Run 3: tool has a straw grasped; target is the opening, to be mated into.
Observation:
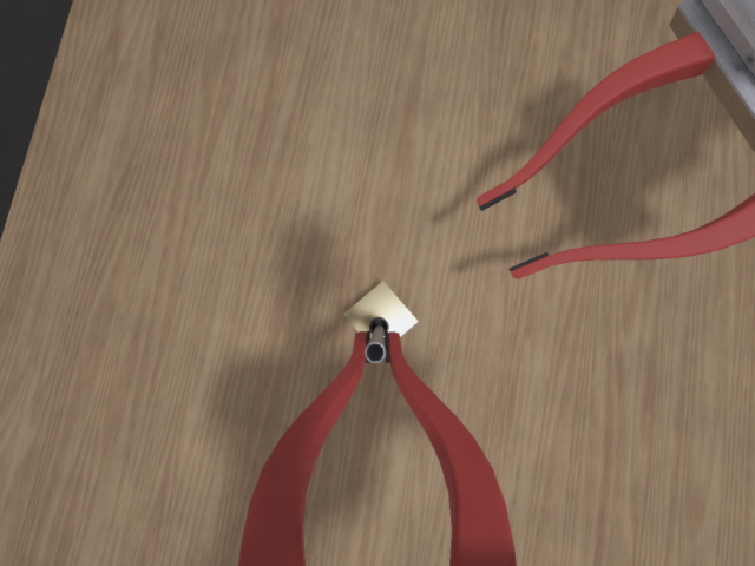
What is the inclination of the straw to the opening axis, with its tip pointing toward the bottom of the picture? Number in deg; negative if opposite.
0

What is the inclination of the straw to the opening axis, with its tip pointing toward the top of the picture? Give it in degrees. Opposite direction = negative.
0

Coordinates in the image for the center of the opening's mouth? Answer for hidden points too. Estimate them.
[379, 327]

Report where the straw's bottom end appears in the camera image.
[379, 330]

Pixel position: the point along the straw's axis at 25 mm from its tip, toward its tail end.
[378, 332]

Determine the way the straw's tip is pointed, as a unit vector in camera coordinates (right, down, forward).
[0.02, 0.10, 1.00]

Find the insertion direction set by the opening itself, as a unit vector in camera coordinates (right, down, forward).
[0.00, 0.10, 1.00]

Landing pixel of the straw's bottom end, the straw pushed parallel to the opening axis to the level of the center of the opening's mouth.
[379, 330]

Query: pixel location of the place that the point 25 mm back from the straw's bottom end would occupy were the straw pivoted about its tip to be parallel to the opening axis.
[379, 332]

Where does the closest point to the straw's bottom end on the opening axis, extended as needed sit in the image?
[379, 327]
